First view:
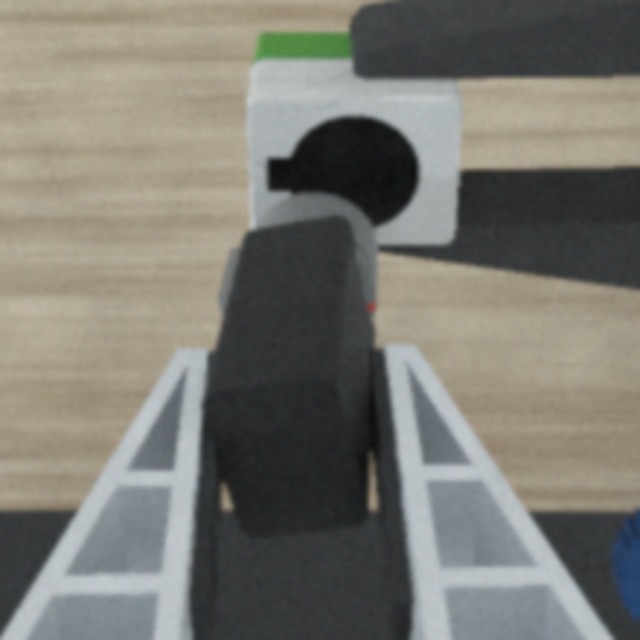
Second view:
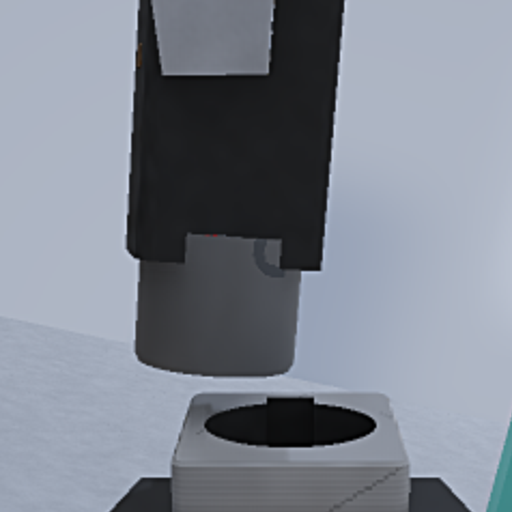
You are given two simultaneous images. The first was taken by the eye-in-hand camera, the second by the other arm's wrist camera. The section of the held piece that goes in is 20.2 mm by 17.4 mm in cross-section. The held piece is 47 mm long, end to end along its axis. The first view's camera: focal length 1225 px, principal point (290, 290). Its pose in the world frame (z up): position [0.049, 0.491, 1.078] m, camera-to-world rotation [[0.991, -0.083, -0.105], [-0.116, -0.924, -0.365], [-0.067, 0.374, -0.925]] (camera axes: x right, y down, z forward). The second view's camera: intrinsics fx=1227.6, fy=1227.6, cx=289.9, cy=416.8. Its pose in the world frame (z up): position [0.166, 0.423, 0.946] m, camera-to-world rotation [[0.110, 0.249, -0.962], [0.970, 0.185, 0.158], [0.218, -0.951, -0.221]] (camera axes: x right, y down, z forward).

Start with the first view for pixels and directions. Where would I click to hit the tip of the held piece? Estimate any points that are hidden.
(315, 247)
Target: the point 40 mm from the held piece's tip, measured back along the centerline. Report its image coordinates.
(292, 419)
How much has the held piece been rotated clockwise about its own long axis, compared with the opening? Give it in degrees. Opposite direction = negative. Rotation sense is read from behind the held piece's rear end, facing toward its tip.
-12
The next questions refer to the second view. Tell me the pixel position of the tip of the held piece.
(214, 363)
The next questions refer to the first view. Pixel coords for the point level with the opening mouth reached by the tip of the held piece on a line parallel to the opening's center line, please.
(316, 226)
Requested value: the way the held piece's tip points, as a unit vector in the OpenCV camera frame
[0.08, -0.50, 0.86]
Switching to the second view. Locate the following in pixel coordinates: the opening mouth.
(290, 423)
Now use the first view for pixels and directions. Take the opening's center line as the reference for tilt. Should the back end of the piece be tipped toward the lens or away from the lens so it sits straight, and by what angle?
Away from the lens, 5°
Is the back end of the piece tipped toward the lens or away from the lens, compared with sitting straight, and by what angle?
Toward the lens, 5°
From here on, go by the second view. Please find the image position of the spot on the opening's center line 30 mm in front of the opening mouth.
(290, 133)
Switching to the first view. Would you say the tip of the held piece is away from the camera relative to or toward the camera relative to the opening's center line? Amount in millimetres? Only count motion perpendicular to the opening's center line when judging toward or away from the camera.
Away, 8 mm
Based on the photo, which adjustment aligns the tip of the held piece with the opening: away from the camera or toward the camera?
Toward
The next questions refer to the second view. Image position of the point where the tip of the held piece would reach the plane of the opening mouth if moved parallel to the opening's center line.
(214, 411)
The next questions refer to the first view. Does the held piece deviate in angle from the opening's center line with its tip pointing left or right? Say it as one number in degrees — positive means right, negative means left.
3
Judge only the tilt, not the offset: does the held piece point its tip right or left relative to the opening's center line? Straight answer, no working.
Right
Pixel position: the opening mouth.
(353, 174)
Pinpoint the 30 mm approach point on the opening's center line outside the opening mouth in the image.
(355, 301)
